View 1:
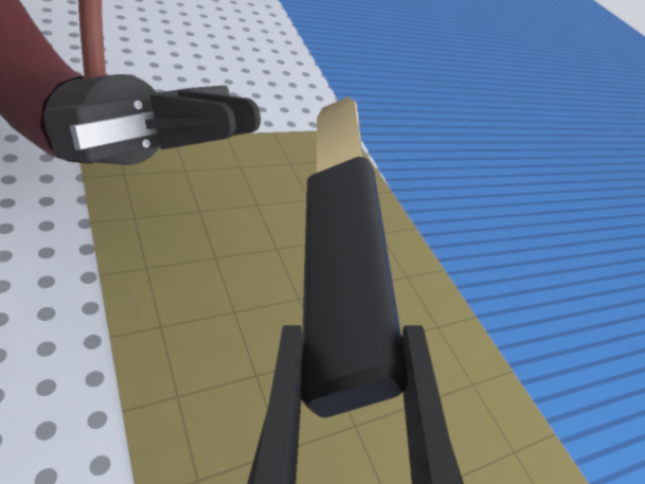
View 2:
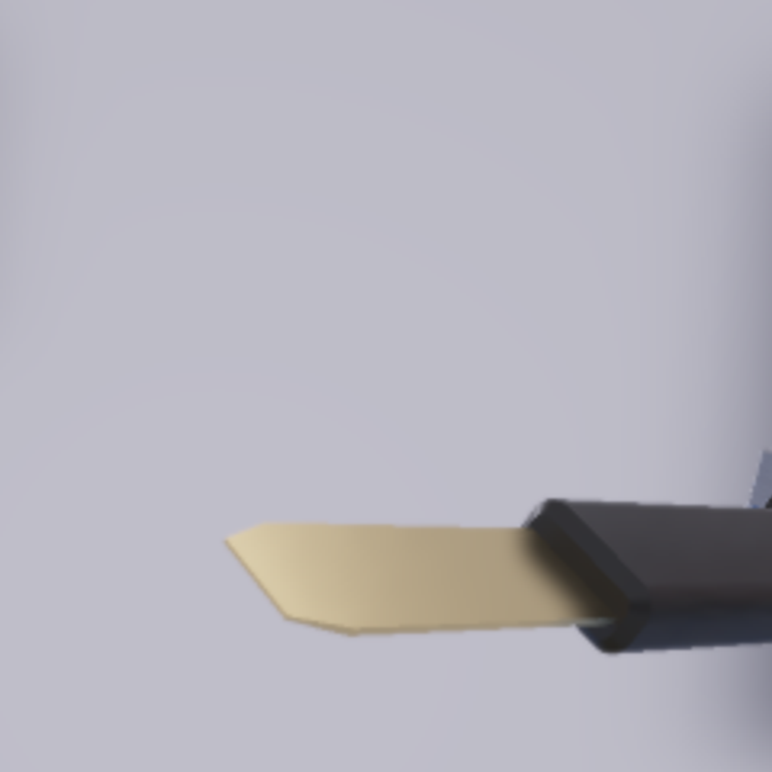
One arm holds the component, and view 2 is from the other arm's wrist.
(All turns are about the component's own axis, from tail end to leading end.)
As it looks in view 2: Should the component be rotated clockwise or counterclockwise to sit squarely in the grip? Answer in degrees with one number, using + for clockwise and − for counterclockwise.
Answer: -24
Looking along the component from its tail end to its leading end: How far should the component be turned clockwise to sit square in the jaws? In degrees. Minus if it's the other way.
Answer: 24
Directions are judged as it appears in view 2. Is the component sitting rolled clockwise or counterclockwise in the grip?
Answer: clockwise
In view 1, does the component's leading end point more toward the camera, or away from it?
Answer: away
